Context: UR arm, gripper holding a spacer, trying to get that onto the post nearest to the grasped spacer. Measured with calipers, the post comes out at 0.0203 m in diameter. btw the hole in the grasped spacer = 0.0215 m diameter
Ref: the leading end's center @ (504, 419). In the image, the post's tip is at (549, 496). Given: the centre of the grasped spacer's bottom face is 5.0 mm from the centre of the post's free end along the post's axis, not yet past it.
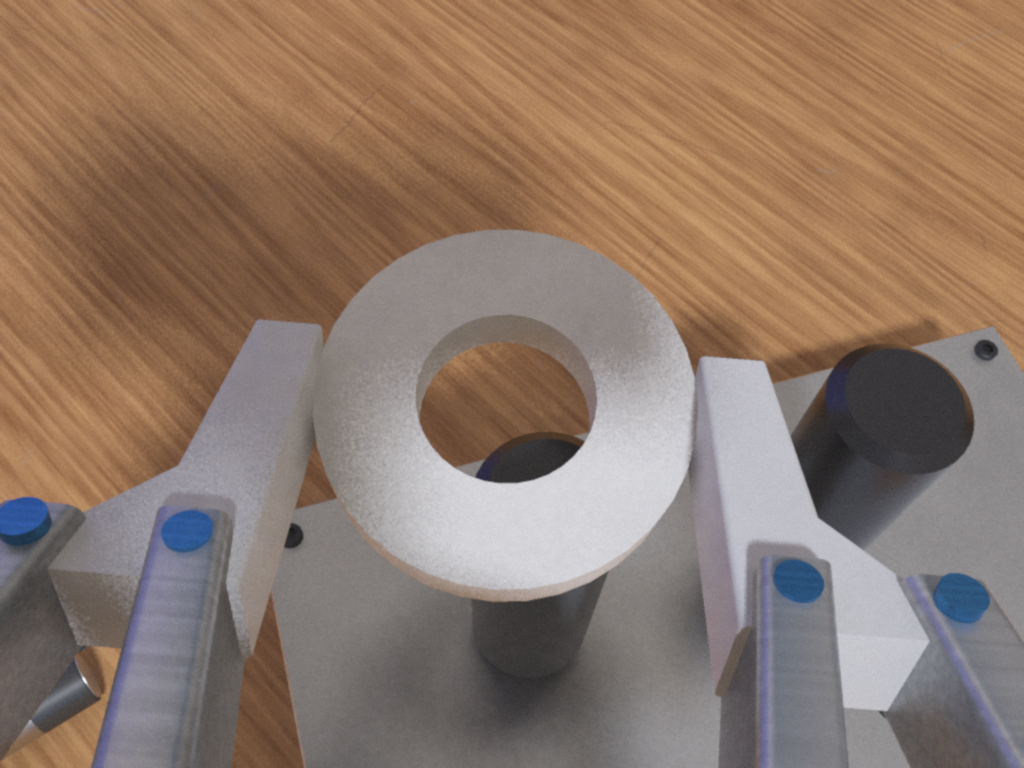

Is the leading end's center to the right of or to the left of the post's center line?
left
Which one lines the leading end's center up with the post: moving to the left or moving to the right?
right
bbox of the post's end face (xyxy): [486, 439, 613, 557]
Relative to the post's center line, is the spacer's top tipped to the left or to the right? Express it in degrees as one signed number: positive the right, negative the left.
+1
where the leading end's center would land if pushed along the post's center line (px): (503, 437)
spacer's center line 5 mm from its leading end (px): (505, 405)
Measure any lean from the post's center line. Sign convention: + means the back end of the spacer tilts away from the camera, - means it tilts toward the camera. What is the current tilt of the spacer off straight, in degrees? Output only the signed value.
-7
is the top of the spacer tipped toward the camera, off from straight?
yes
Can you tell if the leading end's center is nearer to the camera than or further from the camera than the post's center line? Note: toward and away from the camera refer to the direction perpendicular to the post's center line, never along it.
further
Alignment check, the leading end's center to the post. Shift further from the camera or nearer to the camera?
nearer
